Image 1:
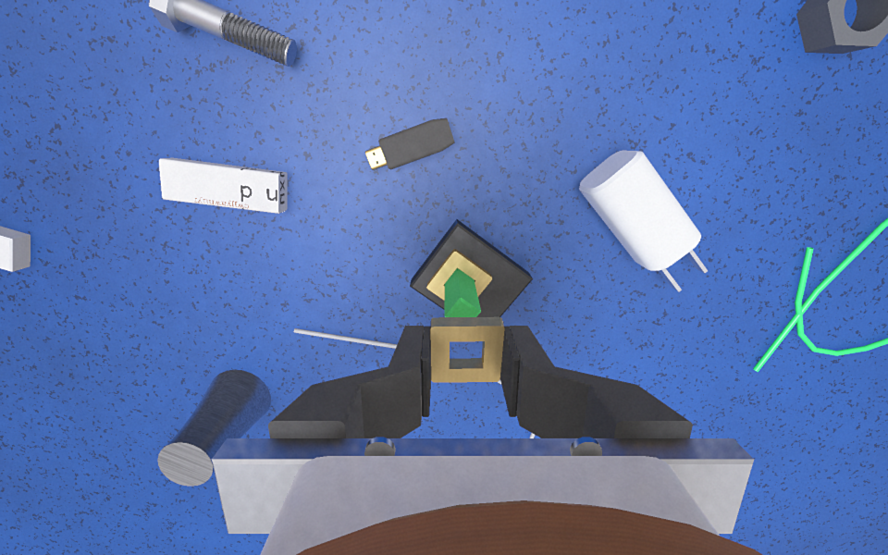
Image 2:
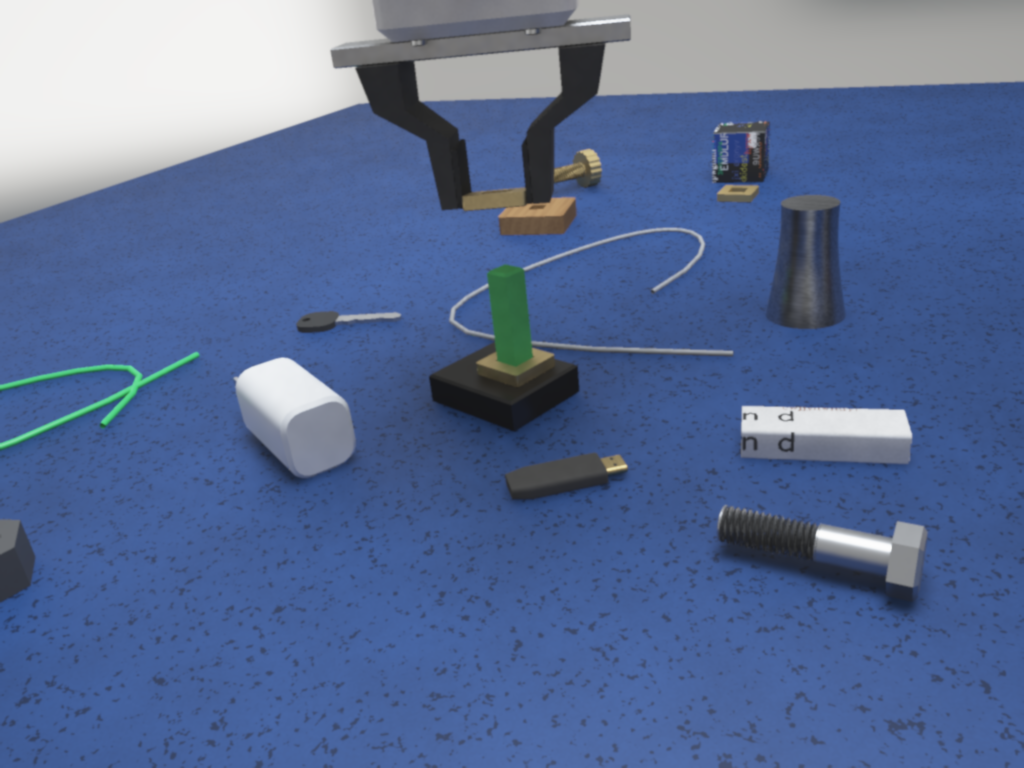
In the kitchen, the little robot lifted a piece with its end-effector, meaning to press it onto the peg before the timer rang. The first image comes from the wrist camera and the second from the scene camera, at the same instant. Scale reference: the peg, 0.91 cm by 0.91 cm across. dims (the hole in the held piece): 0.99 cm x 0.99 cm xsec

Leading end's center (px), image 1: [465, 345]
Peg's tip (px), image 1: [462, 315]
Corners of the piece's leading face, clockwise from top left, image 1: [430, 316], [502, 316], [497, 371], [431, 371]
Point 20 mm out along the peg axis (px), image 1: [465, 341]
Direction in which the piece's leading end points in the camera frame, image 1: [-0.02, -0.48, 0.88]
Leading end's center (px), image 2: [498, 206]
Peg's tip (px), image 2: [505, 268]
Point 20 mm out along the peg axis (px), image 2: [498, 211]
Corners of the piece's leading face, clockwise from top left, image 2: [462, 211], [474, 205], [533, 200], [525, 206]
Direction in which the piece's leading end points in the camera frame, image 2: [0.10, 0.96, 0.27]
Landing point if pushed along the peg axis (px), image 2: [505, 268]
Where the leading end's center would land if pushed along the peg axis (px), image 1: [462, 315]
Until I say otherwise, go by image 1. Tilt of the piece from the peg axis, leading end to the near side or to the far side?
Near side
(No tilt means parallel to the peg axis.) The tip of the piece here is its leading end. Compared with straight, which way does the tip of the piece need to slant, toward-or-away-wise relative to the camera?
Away from the camera
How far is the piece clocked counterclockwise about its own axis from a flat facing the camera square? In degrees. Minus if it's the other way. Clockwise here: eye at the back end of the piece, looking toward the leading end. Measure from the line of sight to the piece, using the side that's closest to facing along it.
-6
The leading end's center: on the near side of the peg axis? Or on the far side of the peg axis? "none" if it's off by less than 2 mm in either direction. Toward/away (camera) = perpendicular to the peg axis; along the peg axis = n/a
none
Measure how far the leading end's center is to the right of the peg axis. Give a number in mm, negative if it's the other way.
-0.2
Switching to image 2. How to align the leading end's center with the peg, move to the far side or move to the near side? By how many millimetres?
0.2 mm to the near side
